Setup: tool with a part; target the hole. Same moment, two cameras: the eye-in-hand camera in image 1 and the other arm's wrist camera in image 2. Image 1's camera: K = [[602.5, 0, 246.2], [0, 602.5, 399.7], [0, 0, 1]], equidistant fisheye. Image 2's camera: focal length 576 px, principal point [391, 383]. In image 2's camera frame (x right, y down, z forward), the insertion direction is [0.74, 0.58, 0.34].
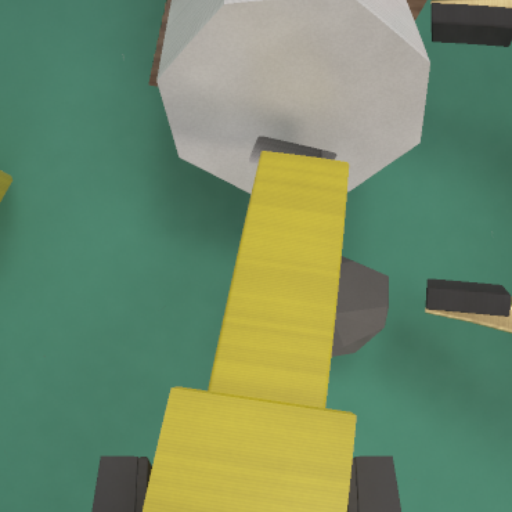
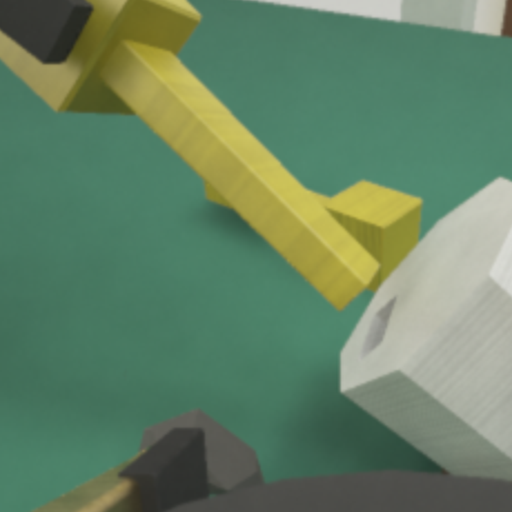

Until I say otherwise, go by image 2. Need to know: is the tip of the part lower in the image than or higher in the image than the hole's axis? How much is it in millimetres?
higher, 5.9 mm
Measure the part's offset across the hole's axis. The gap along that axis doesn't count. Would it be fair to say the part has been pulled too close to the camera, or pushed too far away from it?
pulled
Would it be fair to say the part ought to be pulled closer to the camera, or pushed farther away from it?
pushed
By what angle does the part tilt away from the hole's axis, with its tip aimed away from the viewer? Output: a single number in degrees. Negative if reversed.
-8
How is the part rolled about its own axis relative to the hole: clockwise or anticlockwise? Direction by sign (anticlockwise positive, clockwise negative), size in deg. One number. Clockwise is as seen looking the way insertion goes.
+16
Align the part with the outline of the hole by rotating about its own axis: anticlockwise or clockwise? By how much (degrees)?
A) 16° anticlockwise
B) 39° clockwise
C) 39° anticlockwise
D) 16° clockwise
D
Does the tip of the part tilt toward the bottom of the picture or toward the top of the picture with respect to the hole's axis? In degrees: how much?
down, 5°
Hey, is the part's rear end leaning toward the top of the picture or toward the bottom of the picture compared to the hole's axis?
up
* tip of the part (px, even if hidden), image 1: [303, 169]
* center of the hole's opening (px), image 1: [292, 157]
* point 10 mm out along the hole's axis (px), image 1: [294, 180]
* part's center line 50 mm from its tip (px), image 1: [280, 314]
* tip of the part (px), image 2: [361, 287]
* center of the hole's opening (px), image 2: [377, 327]
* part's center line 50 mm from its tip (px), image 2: [226, 153]
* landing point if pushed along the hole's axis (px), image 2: [393, 314]
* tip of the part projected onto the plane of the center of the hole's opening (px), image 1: [301, 140]
